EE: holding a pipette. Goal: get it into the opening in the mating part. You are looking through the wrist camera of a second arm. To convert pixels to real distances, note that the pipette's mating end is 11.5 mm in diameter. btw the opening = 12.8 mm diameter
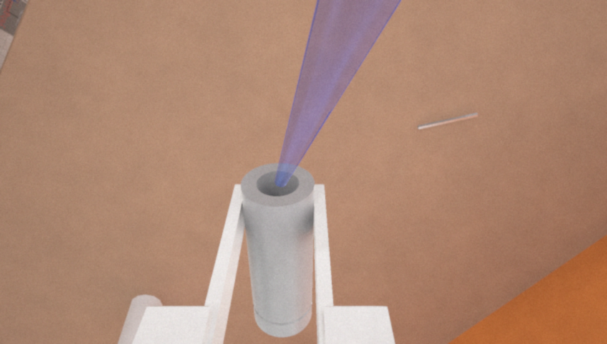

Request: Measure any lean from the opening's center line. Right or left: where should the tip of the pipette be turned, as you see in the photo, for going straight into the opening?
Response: right
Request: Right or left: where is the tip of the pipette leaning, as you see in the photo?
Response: left
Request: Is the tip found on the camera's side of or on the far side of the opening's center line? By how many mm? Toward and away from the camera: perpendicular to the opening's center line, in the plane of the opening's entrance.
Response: camera's side, 34.2 mm
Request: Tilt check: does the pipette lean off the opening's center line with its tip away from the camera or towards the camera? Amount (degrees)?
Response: away, 19 degrees
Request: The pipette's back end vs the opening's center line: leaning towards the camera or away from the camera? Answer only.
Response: towards
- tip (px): [280, 182]
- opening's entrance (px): [277, 183]
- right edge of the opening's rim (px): [299, 182]
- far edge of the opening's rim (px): [277, 171]
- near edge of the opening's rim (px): [278, 196]
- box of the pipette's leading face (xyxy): [274, 177, 286, 187]
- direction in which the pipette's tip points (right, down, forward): [-0.28, 0.59, 0.76]
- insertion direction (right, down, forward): [0.00, 0.82, 0.57]
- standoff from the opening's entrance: 25.0 mm
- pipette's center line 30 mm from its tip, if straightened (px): [274, 18]
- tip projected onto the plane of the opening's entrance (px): [283, 271]
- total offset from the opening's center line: 34.2 mm
